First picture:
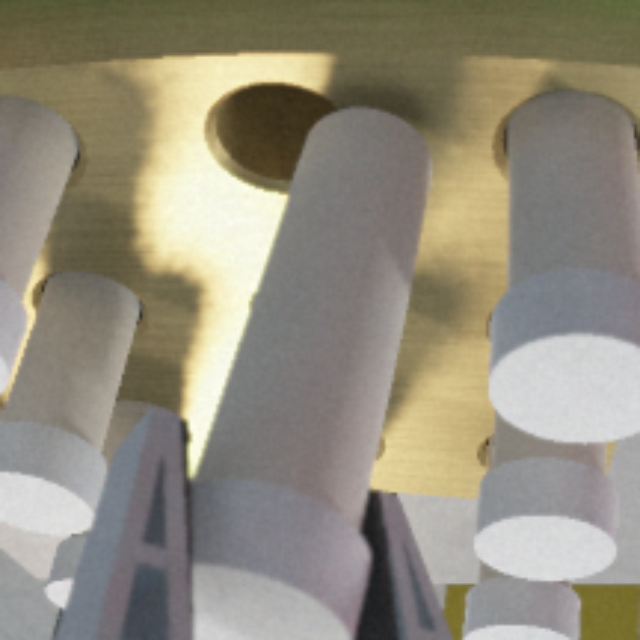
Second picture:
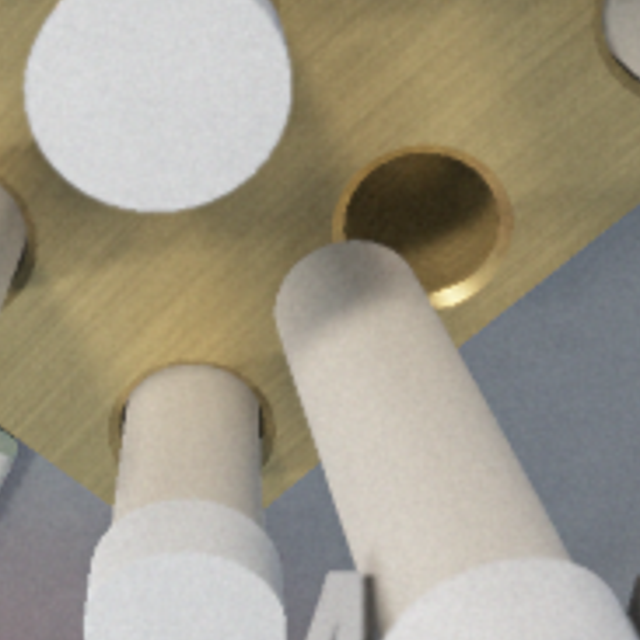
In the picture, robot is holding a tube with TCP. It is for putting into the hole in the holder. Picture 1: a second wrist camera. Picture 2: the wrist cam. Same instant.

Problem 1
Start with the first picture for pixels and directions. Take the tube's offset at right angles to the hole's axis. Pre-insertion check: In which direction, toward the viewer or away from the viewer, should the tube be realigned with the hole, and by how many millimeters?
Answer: Away from the viewer, 3.0 mm
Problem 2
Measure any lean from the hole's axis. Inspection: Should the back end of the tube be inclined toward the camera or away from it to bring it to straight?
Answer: The back end should be inclined 5° away from the camera.
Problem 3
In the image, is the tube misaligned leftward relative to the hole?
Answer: No
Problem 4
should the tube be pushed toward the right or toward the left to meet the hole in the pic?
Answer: toward the left
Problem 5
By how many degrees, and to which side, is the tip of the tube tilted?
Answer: 5° to the right
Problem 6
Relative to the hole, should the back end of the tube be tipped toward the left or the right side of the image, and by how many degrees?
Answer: Toward the right side, 5 degrees
